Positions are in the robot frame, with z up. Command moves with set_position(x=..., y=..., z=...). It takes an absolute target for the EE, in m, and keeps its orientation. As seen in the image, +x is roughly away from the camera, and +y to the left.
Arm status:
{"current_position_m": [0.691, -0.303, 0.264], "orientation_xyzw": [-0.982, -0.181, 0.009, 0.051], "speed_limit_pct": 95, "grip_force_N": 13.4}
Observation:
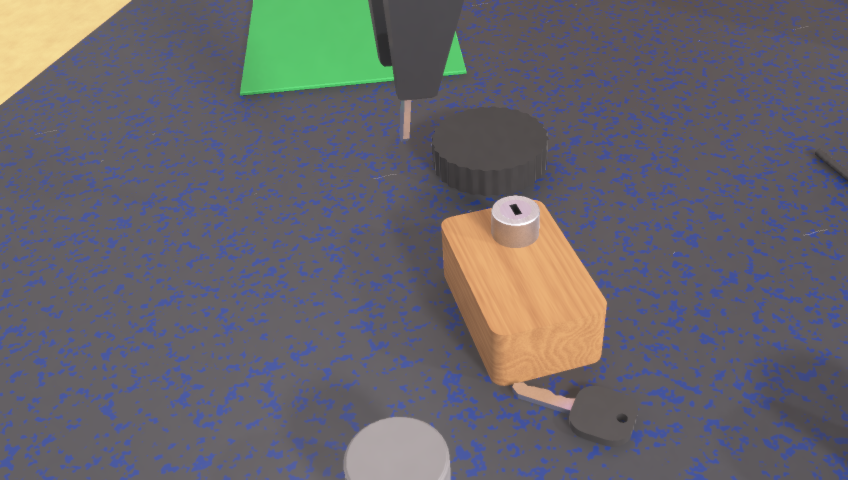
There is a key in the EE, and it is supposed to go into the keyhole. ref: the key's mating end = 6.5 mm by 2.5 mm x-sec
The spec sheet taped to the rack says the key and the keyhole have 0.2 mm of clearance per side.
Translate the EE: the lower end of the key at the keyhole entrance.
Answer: set_position(x=0.686, y=-0.346, z=0.235)
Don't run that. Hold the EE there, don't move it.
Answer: set_position(x=0.691, y=-0.303, z=0.264)
